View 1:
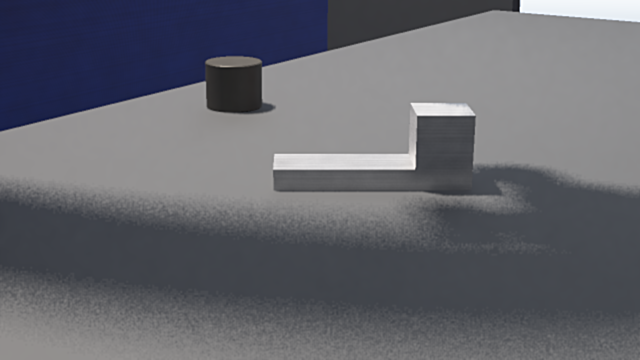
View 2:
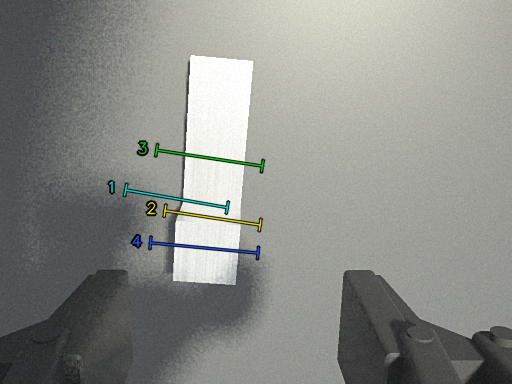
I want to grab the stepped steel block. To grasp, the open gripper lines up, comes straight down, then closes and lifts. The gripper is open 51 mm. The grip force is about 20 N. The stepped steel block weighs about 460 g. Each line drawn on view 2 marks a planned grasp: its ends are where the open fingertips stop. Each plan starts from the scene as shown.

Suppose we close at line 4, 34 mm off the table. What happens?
It's held firmly, and lifts cleanly.

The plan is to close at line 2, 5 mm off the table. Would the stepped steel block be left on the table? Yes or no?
No

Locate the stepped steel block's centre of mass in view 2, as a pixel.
(212, 194)
